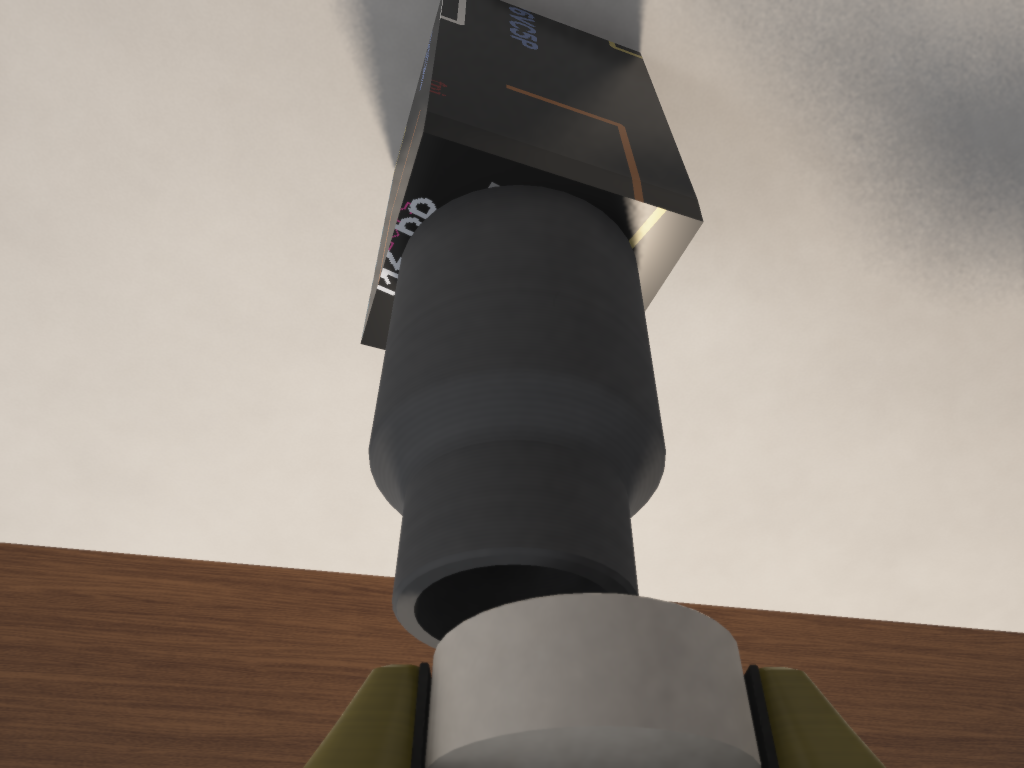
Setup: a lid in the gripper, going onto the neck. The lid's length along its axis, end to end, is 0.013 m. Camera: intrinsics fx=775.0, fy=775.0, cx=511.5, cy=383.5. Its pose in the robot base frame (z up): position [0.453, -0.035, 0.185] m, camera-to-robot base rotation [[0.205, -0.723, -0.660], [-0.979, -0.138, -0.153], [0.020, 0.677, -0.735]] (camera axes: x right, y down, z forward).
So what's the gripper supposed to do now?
Shift the lid 8.2 mm left. Then guide it straight on.

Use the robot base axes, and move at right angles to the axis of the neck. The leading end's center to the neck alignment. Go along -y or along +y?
+y

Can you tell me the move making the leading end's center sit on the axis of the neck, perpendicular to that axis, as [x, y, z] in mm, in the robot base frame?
[-2.3, 7.8, -0.3]

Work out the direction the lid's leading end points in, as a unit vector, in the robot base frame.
[0.09, -0.01, -1.00]
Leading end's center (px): x=584, y=663
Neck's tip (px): x=515, y=615
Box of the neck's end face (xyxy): [397, 554, 634, 663]
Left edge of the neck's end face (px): x=397, y=616
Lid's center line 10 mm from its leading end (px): x=589, y=753
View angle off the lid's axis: 68°
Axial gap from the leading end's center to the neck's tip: 6.2 mm
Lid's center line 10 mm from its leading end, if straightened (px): x=589, y=753
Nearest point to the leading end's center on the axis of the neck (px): x=515, y=664
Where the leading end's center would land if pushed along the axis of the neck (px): x=581, y=613
